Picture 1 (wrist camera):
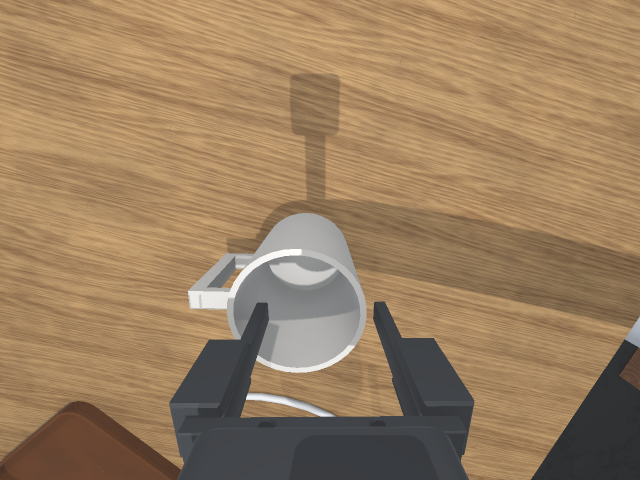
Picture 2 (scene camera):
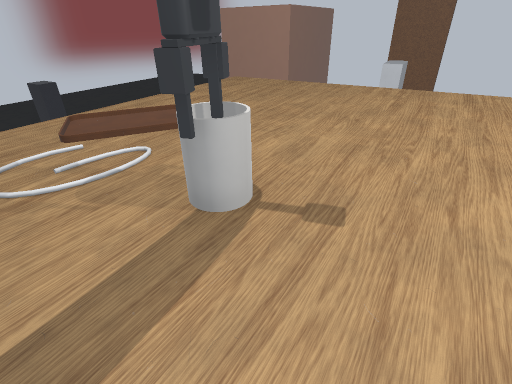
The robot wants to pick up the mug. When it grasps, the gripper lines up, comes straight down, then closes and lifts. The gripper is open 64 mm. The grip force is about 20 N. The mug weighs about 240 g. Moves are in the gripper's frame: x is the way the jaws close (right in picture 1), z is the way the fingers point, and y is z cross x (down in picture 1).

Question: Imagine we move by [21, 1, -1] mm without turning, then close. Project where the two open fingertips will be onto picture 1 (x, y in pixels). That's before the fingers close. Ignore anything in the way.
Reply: [303, 313] and [408, 312]

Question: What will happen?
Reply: It's held firmly, and lifts cleanly.
